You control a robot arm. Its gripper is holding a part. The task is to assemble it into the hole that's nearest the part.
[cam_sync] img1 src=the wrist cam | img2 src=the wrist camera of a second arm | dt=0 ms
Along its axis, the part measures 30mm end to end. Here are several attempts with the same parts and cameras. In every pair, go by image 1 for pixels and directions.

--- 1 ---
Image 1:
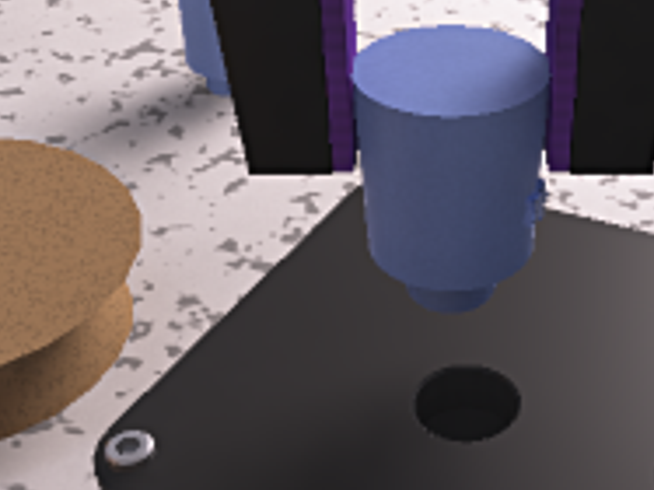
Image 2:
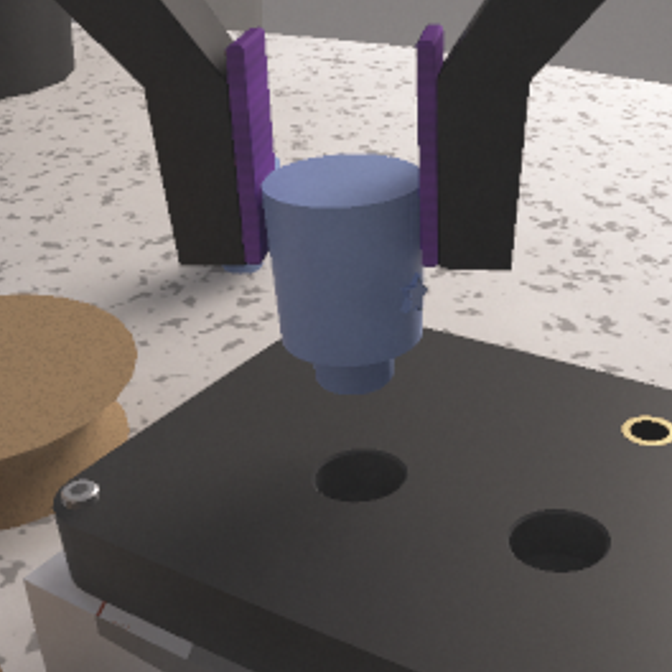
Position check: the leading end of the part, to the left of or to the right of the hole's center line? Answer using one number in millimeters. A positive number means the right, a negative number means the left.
-1.7
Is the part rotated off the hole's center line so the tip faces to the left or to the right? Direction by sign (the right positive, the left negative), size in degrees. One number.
-1
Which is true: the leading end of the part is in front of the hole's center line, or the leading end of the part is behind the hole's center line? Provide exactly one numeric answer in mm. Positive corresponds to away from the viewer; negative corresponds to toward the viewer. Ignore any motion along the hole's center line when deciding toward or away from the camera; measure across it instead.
+10.2
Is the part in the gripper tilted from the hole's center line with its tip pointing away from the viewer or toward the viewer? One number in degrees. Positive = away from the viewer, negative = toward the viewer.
+1

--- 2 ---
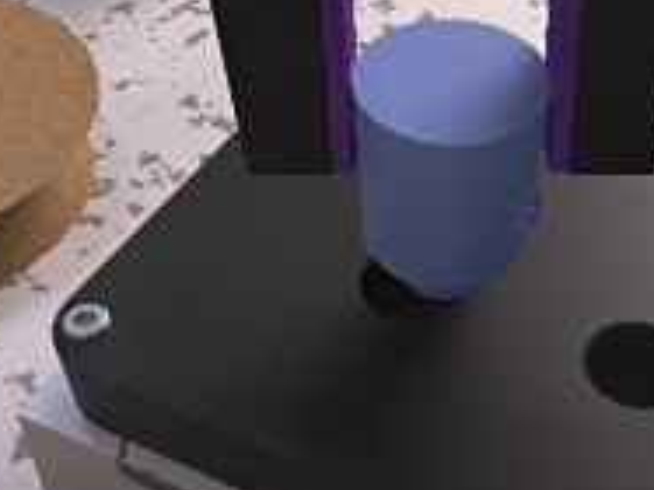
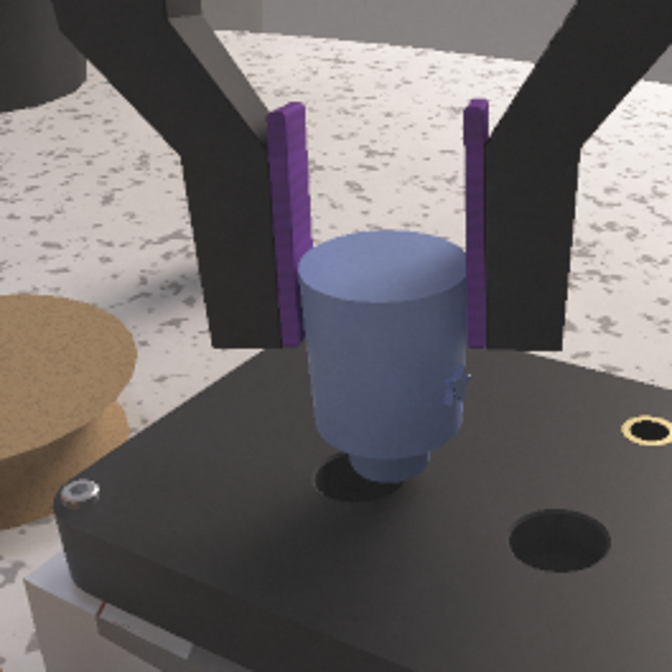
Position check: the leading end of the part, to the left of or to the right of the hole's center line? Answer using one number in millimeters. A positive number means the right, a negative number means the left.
+4.5
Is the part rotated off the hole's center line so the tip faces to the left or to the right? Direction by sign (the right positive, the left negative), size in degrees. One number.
-2
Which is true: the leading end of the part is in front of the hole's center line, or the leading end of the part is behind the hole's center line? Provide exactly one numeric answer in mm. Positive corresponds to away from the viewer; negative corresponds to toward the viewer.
0.0
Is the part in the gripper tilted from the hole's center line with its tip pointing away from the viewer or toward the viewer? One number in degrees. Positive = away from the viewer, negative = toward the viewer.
+2

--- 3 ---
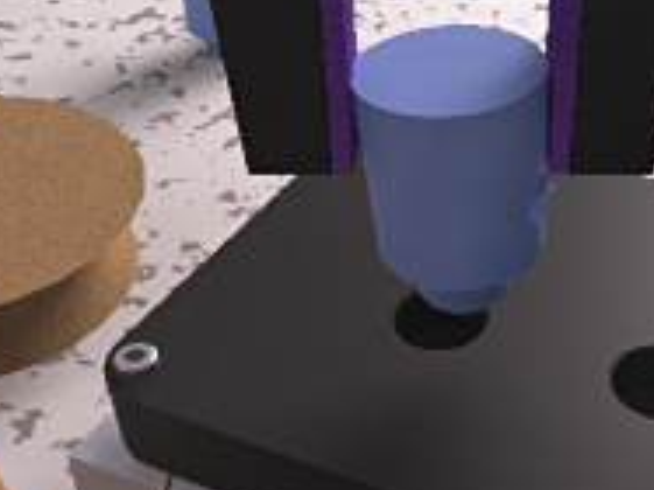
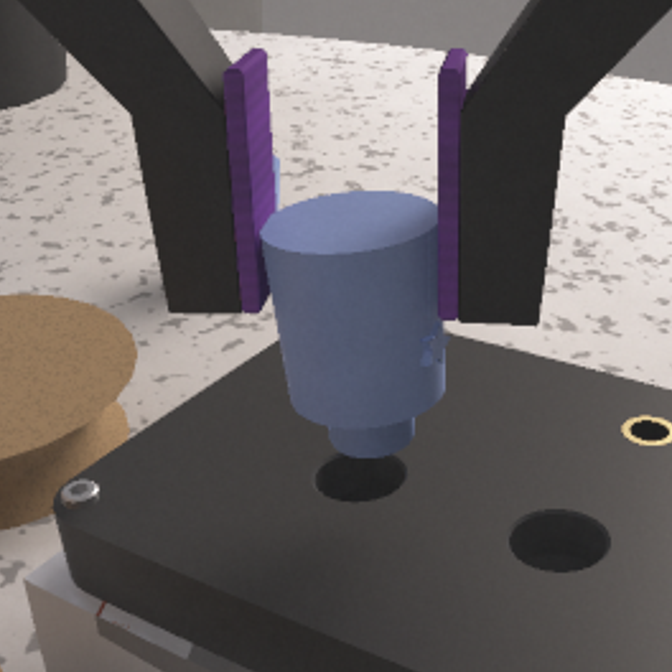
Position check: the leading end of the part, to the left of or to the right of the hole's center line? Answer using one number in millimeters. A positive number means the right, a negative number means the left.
+3.4
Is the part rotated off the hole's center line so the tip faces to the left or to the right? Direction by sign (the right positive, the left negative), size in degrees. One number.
+2
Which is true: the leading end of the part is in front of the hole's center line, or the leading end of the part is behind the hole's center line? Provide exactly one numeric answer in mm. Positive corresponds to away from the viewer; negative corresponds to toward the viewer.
-6.6
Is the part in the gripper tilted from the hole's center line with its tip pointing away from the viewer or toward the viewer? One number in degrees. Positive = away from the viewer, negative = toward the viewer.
0

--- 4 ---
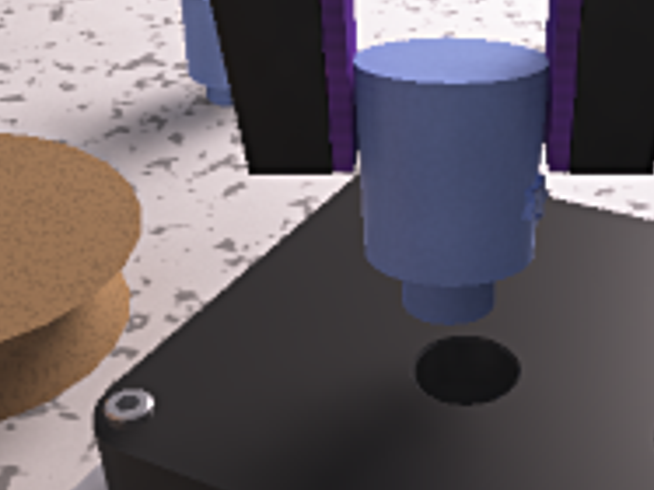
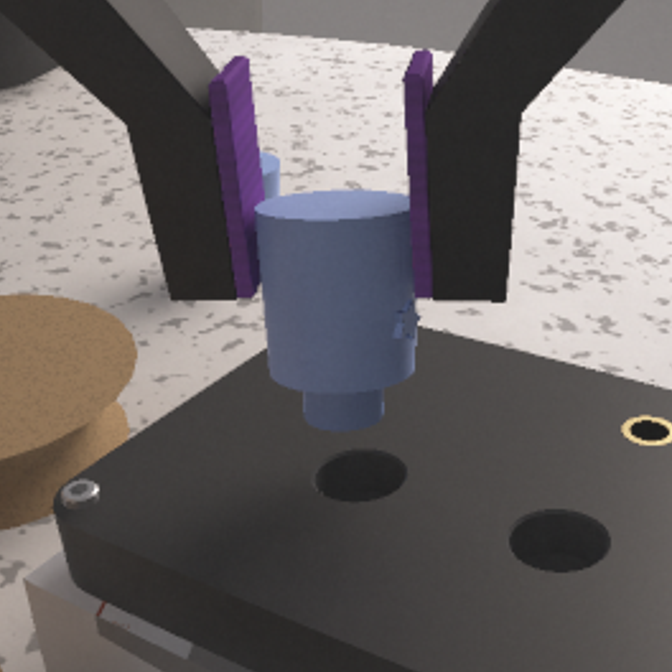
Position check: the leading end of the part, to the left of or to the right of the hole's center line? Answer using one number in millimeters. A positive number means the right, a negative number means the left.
-2.1
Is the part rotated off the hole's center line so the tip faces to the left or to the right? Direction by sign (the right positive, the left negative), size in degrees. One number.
0
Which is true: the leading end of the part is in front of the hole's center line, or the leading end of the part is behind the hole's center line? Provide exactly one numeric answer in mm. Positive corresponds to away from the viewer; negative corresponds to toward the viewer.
+2.5
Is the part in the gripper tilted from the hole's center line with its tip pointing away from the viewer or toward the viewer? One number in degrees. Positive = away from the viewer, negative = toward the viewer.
-9
